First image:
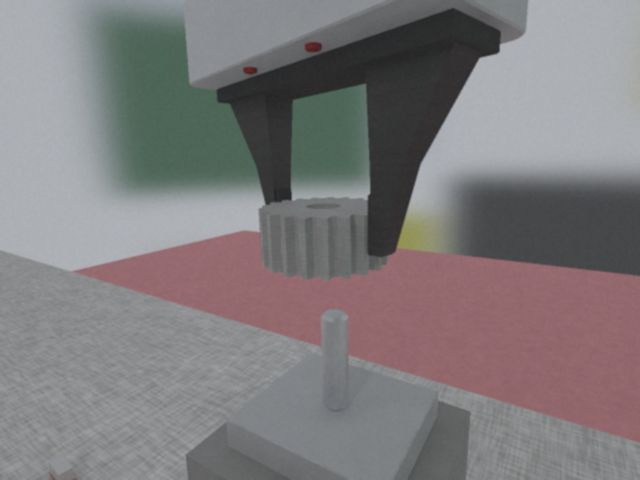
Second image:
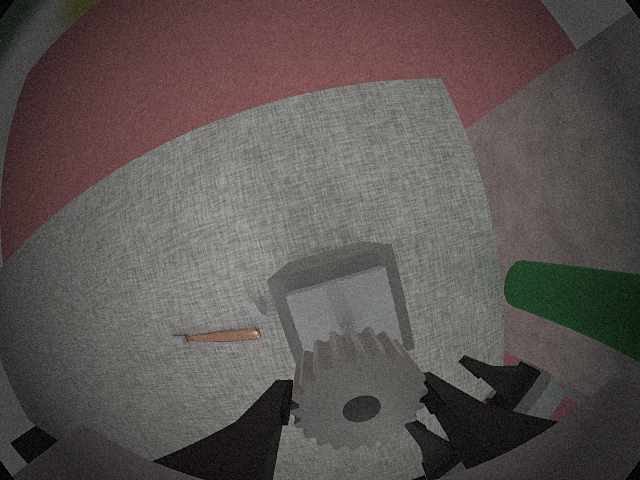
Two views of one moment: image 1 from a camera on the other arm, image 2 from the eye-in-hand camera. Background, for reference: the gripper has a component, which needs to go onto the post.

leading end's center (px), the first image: (324, 258)
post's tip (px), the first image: (334, 313)
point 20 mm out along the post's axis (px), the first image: (333, 263)
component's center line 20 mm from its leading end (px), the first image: (323, 207)
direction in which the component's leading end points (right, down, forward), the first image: [0.03, 0.97, 0.24]
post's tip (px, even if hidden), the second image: (357, 354)
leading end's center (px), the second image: (353, 377)
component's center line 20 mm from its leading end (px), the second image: (361, 408)
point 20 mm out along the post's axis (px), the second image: (364, 375)
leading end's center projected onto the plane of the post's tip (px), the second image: (347, 355)
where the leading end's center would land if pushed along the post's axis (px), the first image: (325, 309)
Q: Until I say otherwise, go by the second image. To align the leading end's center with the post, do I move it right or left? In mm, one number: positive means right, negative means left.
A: 5
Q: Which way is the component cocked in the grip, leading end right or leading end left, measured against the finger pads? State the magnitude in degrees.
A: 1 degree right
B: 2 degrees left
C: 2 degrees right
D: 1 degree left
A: B
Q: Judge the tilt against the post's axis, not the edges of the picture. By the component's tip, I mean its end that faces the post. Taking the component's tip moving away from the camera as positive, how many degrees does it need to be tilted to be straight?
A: 2°
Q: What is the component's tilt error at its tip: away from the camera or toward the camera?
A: The tip is off by 2° toward the camera.
